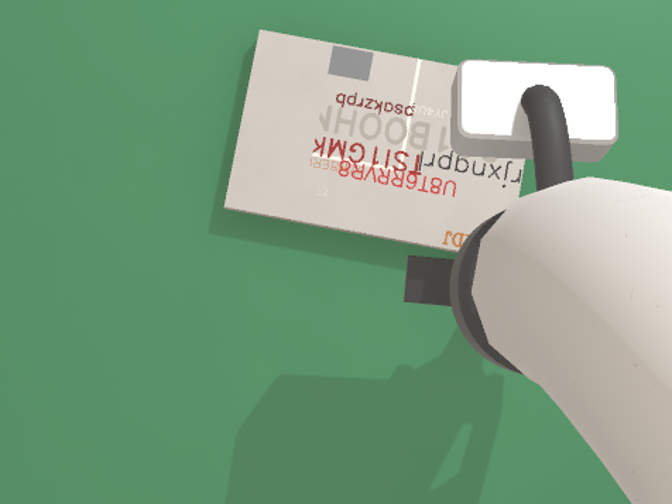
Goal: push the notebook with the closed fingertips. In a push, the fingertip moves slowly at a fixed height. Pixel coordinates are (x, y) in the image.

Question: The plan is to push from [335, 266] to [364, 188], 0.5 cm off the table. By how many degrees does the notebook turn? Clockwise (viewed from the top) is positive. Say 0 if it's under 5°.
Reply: 0
